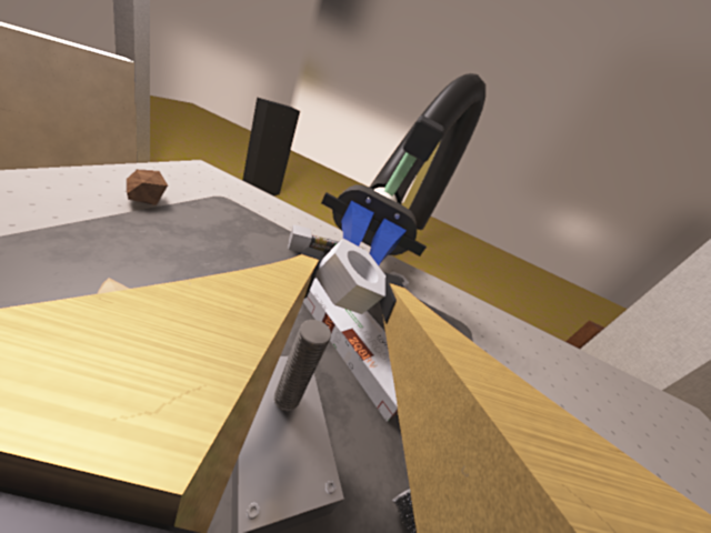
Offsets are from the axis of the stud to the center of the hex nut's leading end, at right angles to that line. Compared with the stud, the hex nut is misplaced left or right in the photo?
Right
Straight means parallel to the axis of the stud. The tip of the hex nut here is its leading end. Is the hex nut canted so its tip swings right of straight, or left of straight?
Left
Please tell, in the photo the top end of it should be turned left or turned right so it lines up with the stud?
left
